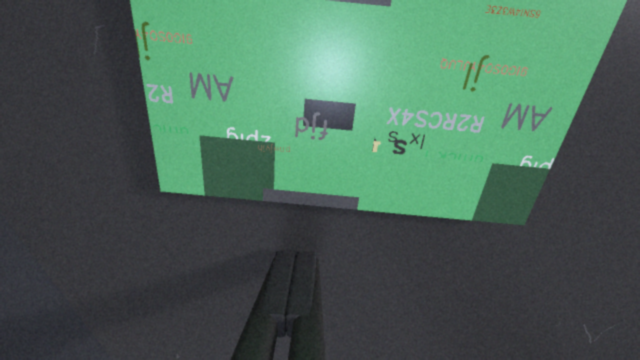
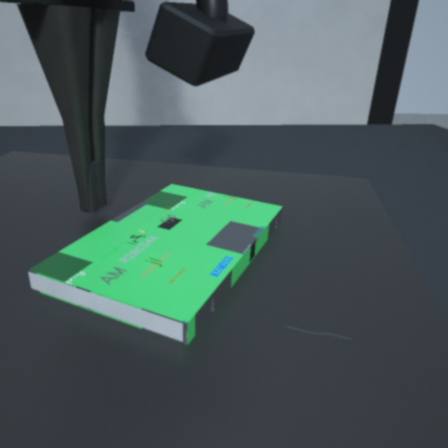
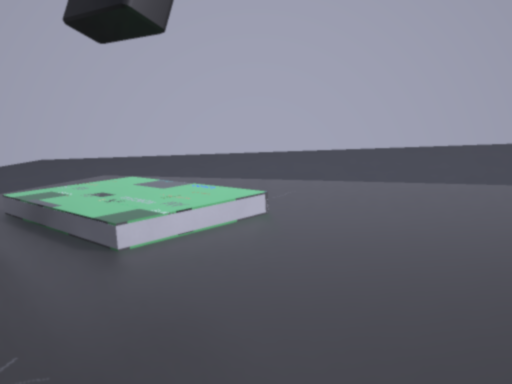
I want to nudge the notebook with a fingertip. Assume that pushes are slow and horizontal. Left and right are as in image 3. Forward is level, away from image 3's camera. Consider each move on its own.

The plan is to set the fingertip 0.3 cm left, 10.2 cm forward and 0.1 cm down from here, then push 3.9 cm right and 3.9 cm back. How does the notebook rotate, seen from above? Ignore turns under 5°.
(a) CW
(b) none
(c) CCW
b

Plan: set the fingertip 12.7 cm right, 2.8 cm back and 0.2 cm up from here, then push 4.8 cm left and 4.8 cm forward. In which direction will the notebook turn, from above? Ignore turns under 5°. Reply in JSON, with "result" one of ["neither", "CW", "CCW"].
{"result": "neither"}

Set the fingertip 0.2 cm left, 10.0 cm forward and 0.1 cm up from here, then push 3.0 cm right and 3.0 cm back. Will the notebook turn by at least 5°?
No.

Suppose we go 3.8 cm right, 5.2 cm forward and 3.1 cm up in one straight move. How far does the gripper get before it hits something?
All the way

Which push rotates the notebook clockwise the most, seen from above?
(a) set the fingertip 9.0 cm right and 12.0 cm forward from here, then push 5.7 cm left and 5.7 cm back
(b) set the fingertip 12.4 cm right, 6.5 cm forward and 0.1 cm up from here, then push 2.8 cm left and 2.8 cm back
(b)
